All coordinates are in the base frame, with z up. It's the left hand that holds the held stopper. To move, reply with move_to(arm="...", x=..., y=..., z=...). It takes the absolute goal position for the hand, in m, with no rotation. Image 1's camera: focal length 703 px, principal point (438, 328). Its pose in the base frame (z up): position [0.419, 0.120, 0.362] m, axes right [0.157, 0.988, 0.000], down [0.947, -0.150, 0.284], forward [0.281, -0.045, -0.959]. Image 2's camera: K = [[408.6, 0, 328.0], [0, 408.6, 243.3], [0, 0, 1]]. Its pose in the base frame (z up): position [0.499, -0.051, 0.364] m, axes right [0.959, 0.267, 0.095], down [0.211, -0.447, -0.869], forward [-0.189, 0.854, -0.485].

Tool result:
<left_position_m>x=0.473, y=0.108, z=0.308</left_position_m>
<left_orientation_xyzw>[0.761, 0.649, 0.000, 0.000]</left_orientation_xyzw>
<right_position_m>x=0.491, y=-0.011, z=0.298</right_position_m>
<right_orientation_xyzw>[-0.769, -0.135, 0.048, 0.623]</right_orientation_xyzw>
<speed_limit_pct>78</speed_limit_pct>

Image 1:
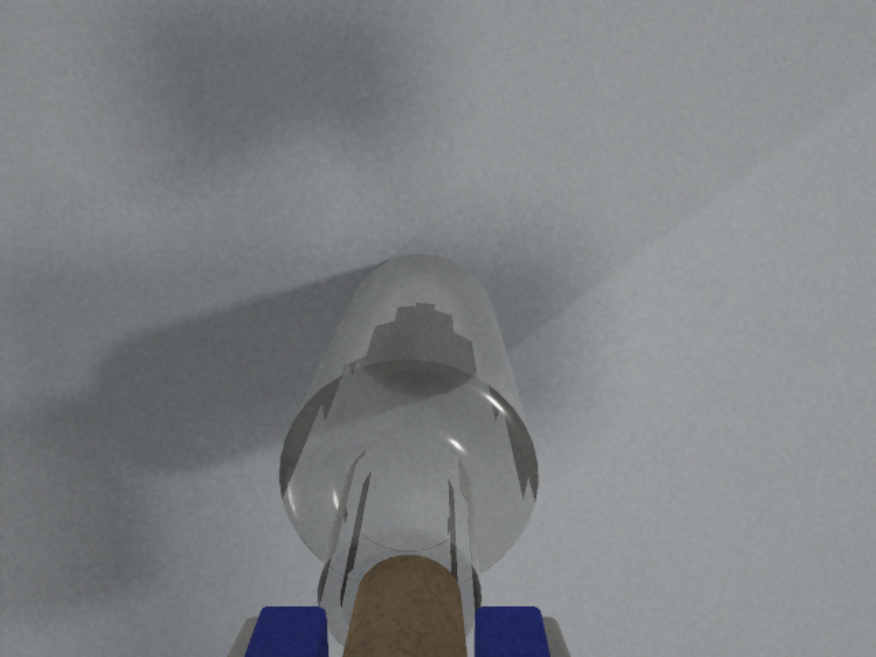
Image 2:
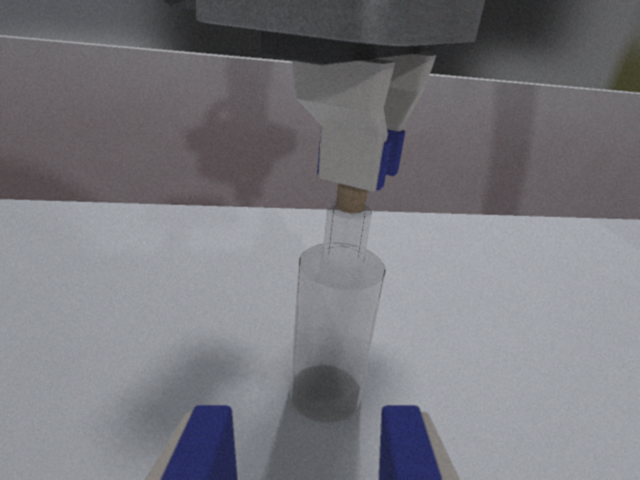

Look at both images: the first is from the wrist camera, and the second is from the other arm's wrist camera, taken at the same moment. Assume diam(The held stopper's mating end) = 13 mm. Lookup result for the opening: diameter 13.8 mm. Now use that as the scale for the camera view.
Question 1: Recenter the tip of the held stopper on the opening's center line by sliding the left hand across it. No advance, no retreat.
move_to(arm="left", x=0.473, y=0.107, z=0.308)
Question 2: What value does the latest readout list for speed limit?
78%
